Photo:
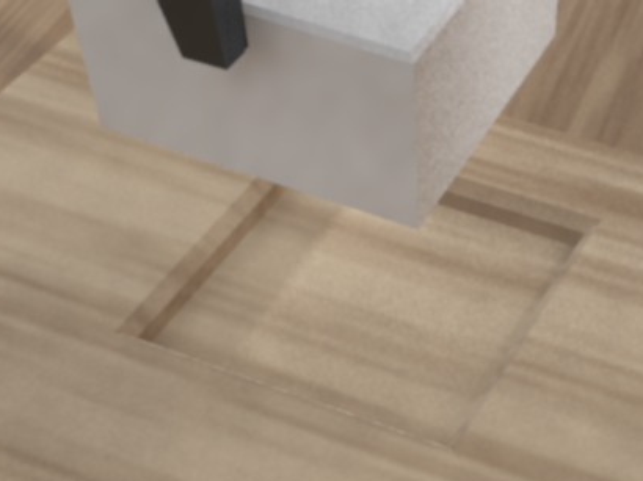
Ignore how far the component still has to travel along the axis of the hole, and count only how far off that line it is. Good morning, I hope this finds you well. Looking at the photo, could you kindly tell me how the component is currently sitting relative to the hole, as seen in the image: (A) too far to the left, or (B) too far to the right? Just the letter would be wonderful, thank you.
A
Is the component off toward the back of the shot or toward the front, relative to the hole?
Toward the back
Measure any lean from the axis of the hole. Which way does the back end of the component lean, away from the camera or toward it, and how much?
Toward the camera, 2 degrees.
